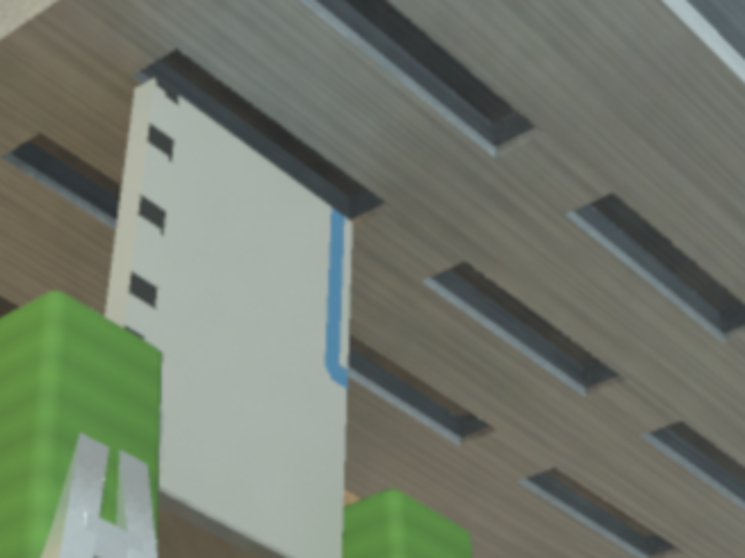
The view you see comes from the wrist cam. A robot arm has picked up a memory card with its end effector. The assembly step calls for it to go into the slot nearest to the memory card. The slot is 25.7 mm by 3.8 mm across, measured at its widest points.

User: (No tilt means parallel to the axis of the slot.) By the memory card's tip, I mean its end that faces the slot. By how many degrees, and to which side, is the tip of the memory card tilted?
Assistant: 3° to the right
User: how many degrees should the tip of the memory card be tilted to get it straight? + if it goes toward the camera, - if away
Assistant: -2°
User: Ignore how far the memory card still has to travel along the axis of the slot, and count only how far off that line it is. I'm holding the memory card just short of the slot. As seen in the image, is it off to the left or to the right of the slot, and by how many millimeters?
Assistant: To the left, 2 mm
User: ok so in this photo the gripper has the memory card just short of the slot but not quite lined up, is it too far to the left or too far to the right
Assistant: too far to the left
